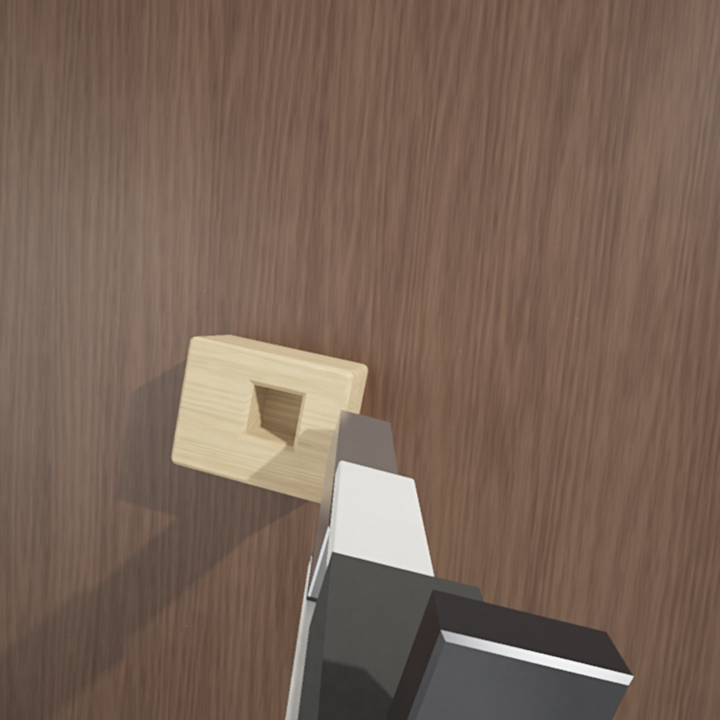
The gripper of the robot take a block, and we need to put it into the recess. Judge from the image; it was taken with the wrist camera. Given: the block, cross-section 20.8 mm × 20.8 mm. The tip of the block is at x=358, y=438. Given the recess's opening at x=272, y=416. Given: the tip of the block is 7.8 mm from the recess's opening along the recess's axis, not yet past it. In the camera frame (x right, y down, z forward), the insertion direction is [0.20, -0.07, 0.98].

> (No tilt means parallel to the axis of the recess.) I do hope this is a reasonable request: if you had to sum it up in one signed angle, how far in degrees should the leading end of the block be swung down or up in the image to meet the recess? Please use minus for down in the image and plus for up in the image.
-10°
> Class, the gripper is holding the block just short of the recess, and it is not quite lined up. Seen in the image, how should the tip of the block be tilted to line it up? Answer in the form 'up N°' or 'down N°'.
down 10°
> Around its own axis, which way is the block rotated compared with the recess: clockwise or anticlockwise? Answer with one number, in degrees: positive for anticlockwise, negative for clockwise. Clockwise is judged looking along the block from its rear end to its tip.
-5
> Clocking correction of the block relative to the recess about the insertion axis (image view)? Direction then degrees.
CCW 5 deg
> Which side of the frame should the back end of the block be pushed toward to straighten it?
Left
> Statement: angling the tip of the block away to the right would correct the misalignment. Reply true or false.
true
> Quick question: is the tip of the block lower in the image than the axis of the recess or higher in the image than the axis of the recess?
Lower
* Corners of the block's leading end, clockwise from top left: x=341, y=410, x=388, y=422, x=375, y=465, x=329, y=453
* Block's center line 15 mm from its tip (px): x=358, y=453
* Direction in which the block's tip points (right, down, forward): [0.00, -0.24, 0.97]
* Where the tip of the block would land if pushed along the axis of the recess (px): x=362, y=434
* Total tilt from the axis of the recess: 15°
